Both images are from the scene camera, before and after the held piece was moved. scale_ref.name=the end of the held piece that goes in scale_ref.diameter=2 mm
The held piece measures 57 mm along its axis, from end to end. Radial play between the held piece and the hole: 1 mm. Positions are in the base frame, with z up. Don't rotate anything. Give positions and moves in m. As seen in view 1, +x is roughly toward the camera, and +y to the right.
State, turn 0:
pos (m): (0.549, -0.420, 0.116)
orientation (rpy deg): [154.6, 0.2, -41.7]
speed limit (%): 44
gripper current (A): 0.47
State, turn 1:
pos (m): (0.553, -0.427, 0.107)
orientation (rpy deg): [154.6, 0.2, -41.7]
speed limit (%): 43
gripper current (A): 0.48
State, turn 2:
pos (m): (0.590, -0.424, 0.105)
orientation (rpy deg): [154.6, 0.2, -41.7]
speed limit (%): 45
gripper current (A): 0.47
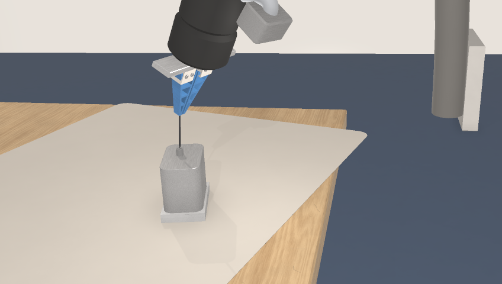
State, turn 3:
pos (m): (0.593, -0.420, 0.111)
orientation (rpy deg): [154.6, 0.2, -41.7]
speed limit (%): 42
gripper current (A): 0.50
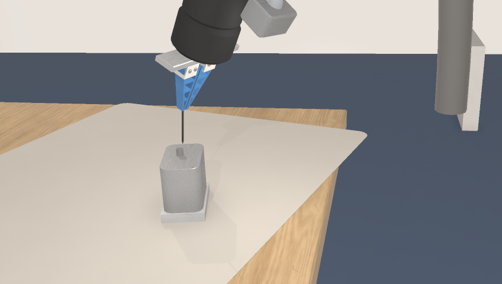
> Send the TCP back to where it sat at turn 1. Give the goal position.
(0.553, -0.427, 0.107)
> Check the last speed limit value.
42%
